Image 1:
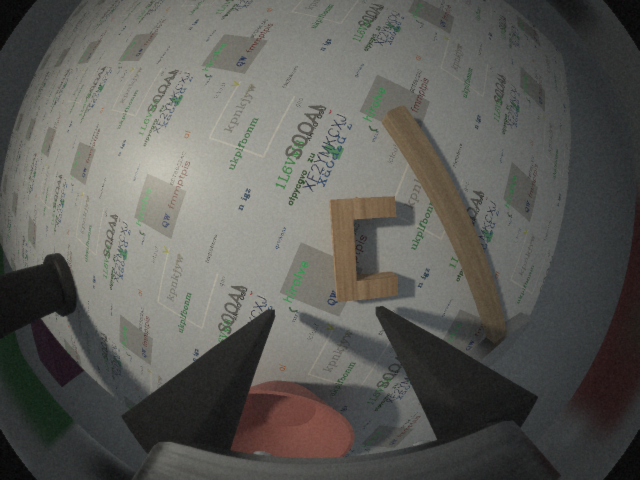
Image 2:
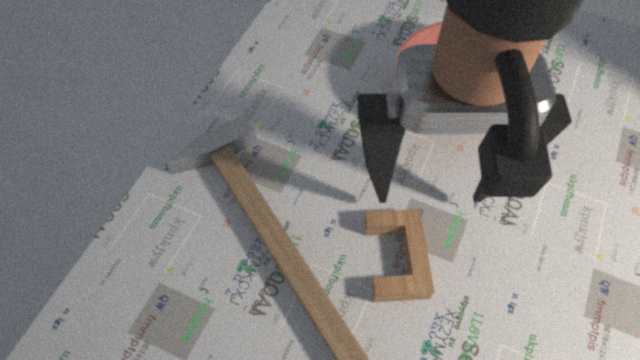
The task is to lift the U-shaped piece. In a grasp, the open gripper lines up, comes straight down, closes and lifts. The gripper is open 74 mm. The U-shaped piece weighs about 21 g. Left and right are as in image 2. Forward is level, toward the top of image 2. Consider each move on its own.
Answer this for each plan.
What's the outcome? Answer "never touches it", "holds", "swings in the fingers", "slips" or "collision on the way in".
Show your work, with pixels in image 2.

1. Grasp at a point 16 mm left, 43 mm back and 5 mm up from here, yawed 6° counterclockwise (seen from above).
Open fingertips: [370, 248] and [461, 239]
Their height above the table: 24 mm
Way in: clear.
Between the pads: nothing. They close 6 mm short of it.
Answer: never touches it

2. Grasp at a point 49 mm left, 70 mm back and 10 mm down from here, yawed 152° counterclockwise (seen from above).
Open fingertips: [332, 262] and [417, 304]
Their height above the table: 8 mm
Way in: clear.
The fingers overlap it by 9 mm from their tips.
They meet a corner or a slope.
That's too steep for friction to hold.
Answer: slips

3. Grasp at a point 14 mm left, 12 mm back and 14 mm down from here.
Open fingertips: [368, 220] and [454, 220]
Their height above the table: 4 mm
Way in: a finger hits the U-shaped piece at [366, 216].
Answer: collision on the way in

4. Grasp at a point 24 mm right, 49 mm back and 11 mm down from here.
Open fingertips: [417, 259] and [508, 259]
Their height above the table: 7 mm
Way in: a finger hits the U-shaped piece at [418, 251].
Answer: collision on the way in

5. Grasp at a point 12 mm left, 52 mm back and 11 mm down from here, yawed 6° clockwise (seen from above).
Open fingertips: [373, 258] and [464, 267]
Their height above the table: 7 mm
Way in: clear.
The fingers overlap it by 10 mm from their tips.
Width at the pads: 15 mm
Once gripped, the pads press on it about 10° from head-on.
Weight: about 21 g
Center of mass: [403, 253], 13 mm horizontally from the middle of where it's gripped
The pads can hold that.
Answer: holds

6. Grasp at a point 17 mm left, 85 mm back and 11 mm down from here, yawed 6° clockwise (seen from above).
Open fingertips: [368, 296] and [463, 305]
Their height above the table: 8 mm
Way in: clear.
The fingers overlap it by 10 mm from their tips.
They meet a corner or a slope.
That's too steep for friction to hold.
Answer: slips

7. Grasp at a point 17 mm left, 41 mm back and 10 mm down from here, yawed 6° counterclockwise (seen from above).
Open fingertips: [366, 253] and [455, 244]
Their height above the table: 8 mm
Way in: clear.
The fingers overlap it by 9 mm from their tips.
Width at the pads: 14 mm
Once gripped, the pads press on it head-on.
Weight: about 21 g
Center of mass: [403, 253], 11 mm horizontally from the middle of where it's gripped
The pads can hold that.
Answer: holds

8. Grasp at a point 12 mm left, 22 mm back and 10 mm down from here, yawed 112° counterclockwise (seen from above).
Open fingertips: [396, 192] and [436, 266]
Their height above the table: 8 mm
Way in: clear.
The fingers overlap it by 10 mm from their tips.
They meet a corner or a slope.
That's too steep for friction to hold.
Answer: slips
